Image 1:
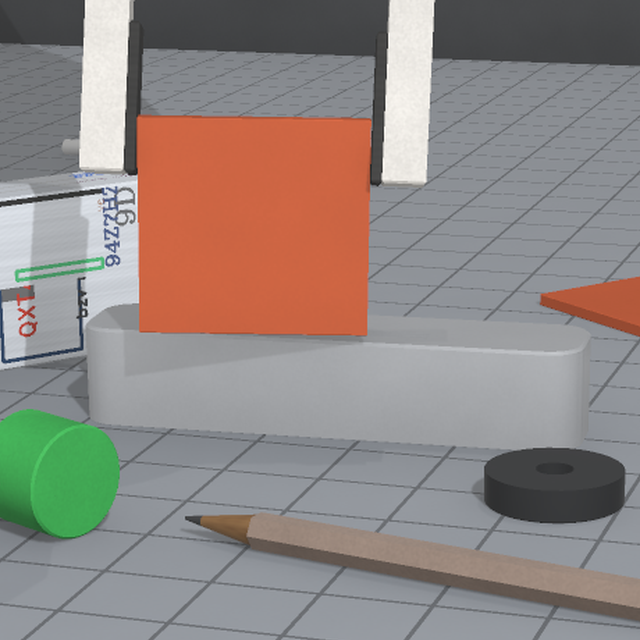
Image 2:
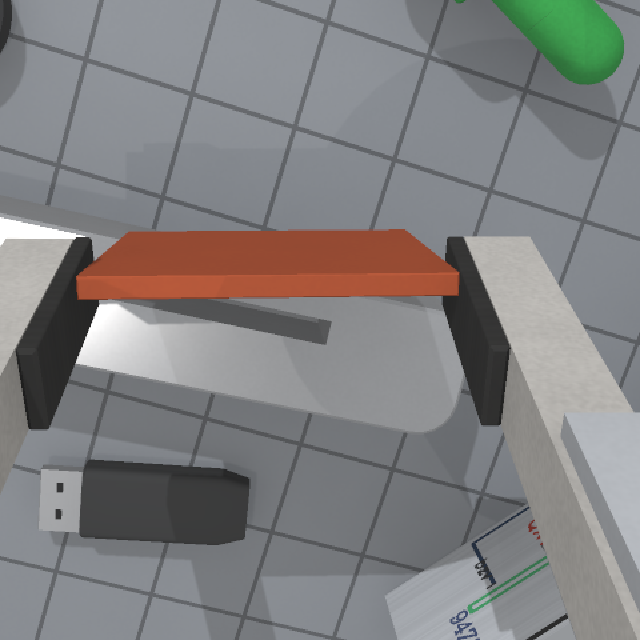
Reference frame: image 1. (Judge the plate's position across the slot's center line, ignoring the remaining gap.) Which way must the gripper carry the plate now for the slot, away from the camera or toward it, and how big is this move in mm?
Away from the camera, 12.4 mm.
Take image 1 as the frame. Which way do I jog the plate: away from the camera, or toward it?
away
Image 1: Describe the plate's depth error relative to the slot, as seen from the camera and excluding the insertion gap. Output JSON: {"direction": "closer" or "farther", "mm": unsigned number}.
{"direction": "closer", "mm": 12.4}
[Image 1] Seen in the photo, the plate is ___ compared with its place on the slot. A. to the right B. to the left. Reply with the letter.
B
